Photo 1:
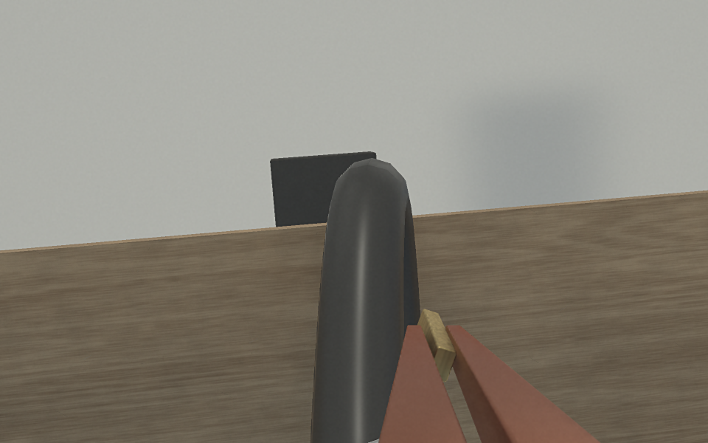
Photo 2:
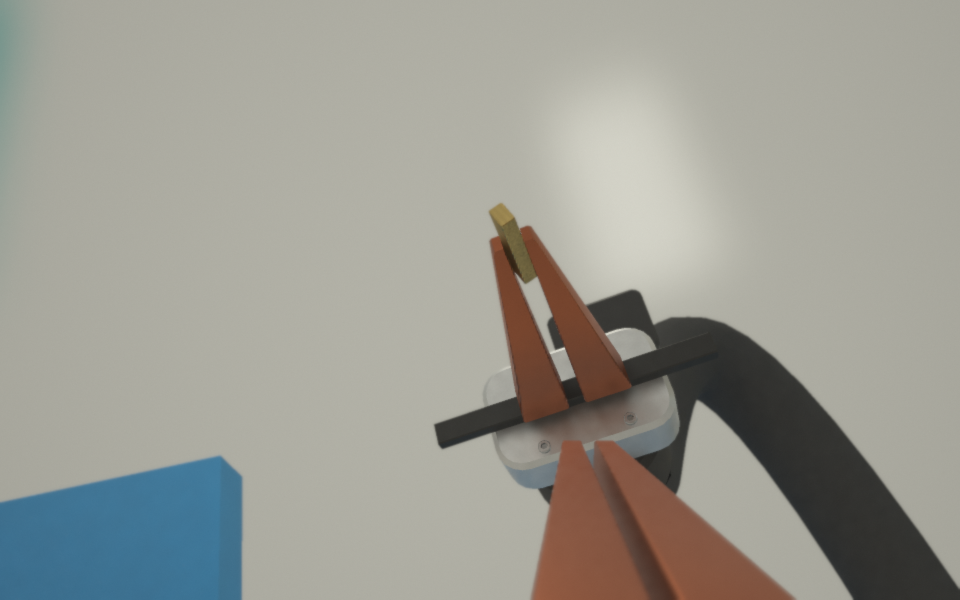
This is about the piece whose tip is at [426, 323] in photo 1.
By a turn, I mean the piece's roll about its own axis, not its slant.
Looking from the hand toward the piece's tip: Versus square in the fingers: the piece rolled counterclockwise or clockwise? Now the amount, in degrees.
clockwise, 18°

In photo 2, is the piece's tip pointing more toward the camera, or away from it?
toward

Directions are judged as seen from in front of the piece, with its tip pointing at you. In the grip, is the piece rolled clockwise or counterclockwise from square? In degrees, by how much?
counterclockwise, 18°

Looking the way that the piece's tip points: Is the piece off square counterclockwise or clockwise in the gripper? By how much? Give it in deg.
clockwise, 18°
